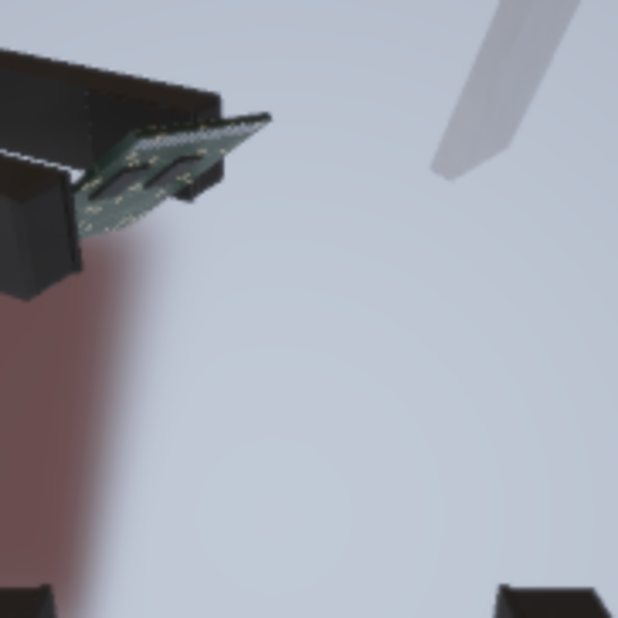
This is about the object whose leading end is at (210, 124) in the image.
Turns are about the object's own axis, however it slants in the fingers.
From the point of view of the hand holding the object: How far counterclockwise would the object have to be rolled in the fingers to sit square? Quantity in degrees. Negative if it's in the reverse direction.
-11

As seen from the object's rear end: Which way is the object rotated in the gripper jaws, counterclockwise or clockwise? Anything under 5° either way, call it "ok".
Counterclockwise
